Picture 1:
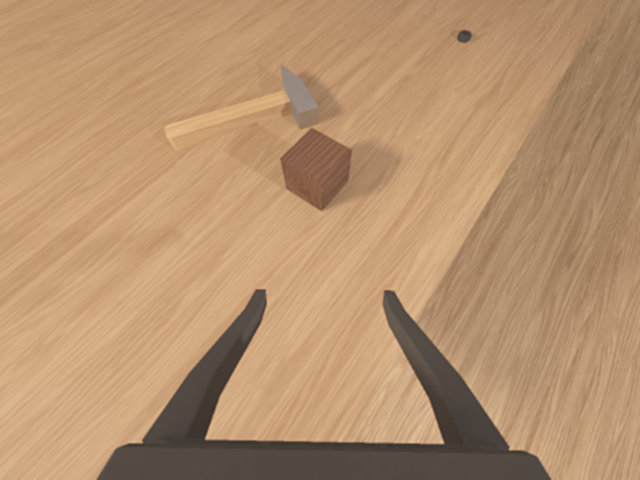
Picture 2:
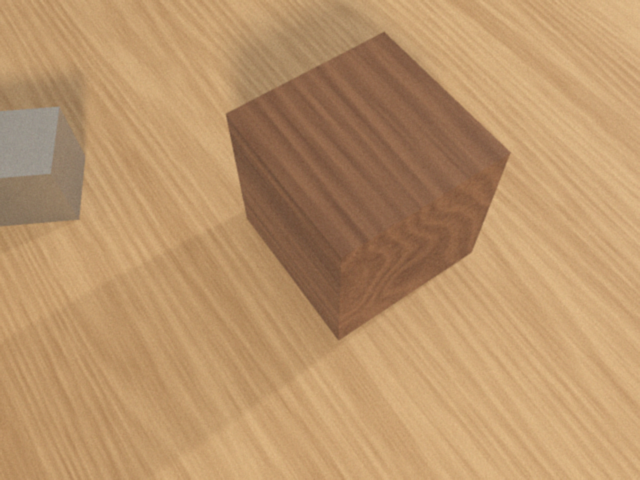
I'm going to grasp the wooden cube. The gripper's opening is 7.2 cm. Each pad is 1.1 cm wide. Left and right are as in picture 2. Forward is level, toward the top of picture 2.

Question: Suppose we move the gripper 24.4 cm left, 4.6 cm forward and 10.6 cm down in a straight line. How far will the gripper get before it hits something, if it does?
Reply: About 17.2 cm
